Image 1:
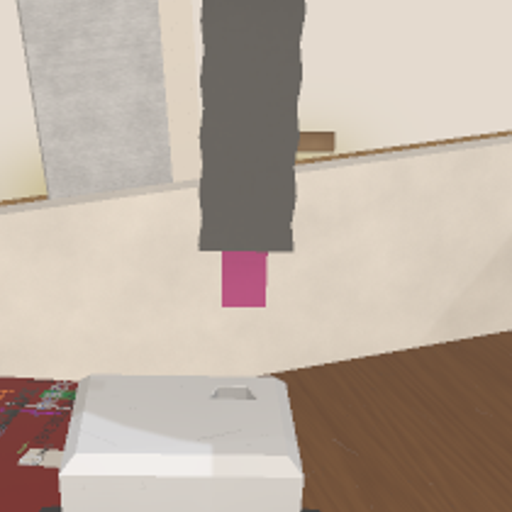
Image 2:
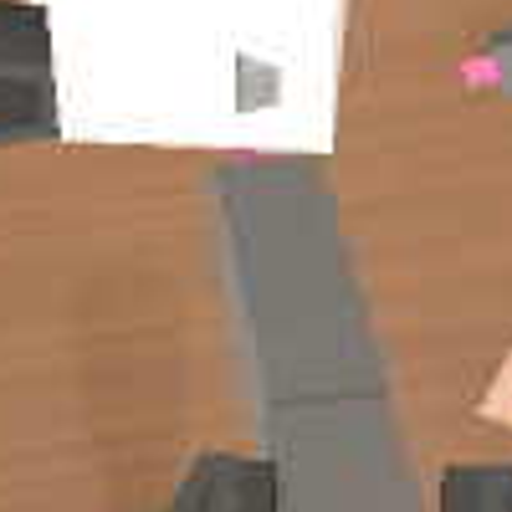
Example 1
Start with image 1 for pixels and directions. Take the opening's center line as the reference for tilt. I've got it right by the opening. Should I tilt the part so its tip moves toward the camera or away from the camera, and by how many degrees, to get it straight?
Tip away from the camera, 14°

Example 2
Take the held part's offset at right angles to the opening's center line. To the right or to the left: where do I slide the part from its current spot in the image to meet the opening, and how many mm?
To the left, 0.7 mm

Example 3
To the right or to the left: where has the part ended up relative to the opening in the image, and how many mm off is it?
To the right, 0.7 mm

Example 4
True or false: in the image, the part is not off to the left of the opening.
True

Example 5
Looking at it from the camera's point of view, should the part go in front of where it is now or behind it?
front
